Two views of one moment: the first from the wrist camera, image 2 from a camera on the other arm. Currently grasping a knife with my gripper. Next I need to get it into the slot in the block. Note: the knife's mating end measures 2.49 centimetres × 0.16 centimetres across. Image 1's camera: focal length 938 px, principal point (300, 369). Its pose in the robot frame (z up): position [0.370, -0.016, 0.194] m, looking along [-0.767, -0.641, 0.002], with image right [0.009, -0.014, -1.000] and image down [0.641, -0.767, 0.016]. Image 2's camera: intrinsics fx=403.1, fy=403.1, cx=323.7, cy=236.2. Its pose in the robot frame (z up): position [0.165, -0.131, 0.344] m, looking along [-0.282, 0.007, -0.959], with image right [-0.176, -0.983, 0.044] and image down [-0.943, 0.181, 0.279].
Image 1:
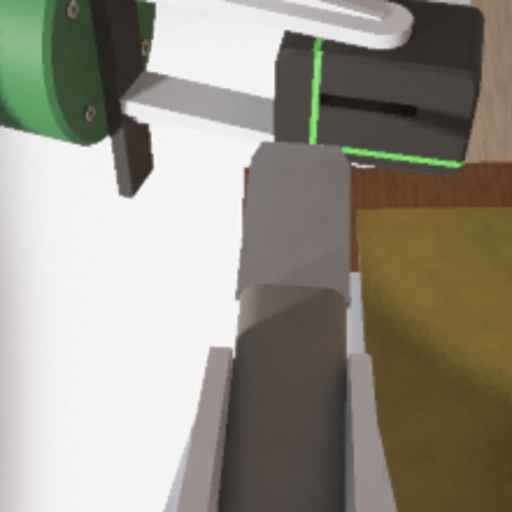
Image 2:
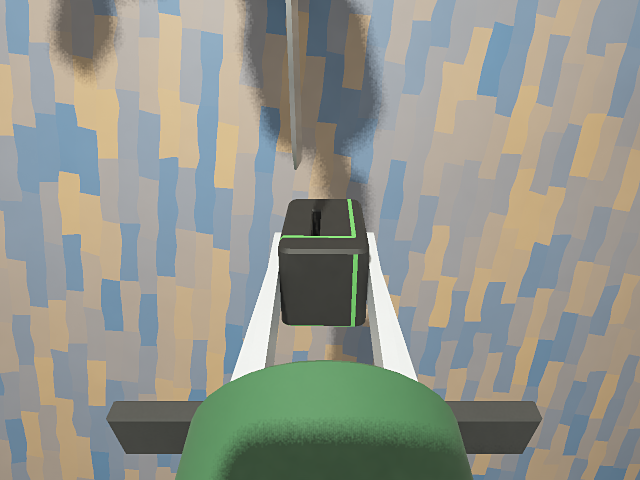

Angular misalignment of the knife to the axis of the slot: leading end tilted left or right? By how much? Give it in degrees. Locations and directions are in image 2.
0.6° right
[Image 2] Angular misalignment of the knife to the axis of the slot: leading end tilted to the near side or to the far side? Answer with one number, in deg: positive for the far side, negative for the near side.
-7.2
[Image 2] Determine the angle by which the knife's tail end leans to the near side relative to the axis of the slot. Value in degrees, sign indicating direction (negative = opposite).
-7.2
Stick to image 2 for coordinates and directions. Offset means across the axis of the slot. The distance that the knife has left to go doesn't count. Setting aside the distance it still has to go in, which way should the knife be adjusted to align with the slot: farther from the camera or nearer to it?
Farther
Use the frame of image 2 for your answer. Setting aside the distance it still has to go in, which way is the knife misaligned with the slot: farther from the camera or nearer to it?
Nearer
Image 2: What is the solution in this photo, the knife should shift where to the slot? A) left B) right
B
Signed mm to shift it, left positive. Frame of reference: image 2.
-7 mm
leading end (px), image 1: (301, 144)
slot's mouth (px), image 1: (367, 106)
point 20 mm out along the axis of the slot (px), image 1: (359, 150)
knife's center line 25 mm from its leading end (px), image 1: (297, 207)
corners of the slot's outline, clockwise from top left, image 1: (320, 94), (417, 107), (415, 118), (319, 106)
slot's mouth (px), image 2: (316, 221)
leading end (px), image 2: (298, 165)
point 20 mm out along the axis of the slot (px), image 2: (315, 177)
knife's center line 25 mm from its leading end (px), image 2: (295, 93)
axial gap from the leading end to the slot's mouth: 29 mm
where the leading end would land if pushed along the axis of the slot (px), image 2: (299, 236)
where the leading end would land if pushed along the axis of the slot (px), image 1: (317, 80)
